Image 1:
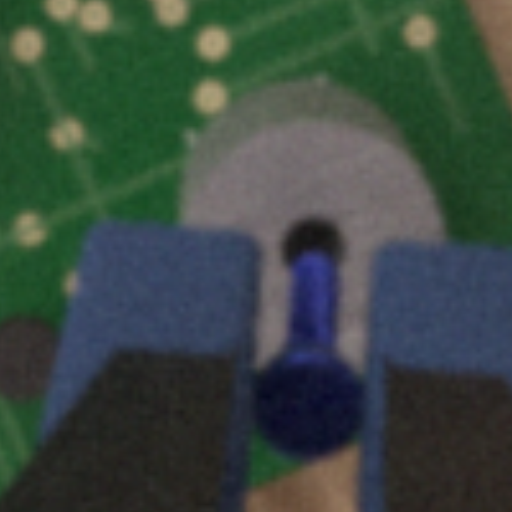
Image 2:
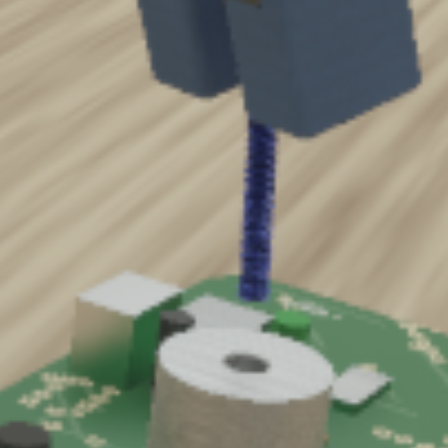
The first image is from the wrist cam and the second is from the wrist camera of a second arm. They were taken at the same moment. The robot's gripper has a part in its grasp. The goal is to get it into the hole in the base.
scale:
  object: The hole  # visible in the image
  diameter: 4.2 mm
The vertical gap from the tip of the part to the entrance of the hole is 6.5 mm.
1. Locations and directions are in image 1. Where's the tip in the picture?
[315, 277]

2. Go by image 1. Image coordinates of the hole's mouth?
[314, 251]

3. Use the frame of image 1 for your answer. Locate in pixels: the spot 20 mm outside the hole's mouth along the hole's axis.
[336, 335]

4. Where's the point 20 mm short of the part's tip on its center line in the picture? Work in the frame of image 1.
[308, 385]

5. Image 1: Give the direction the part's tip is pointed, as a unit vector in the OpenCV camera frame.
[0.03, -0.10, 0.99]

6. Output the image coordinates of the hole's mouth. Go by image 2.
[246, 363]

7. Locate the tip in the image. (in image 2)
[253, 297]

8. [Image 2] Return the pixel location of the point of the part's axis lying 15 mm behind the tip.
[262, 140]

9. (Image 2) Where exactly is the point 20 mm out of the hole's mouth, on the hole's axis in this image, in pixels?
[275, 159]

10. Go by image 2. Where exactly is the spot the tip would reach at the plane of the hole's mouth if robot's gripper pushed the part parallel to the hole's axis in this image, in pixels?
[244, 361]

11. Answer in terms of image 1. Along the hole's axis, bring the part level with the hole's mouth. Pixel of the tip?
[309, 252]

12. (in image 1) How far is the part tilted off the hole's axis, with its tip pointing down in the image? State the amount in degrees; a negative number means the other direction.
-2

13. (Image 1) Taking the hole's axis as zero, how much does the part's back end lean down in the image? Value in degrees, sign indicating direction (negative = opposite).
2

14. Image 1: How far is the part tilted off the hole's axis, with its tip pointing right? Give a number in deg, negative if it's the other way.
4
